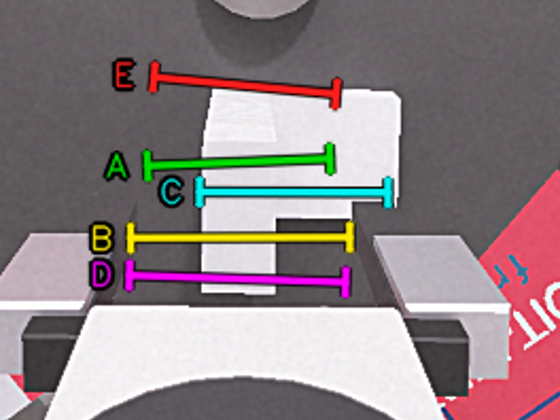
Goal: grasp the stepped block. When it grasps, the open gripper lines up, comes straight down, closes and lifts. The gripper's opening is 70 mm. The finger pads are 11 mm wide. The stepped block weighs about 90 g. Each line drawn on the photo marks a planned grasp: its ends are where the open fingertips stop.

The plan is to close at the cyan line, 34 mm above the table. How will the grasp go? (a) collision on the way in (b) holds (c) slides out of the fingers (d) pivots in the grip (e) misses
b
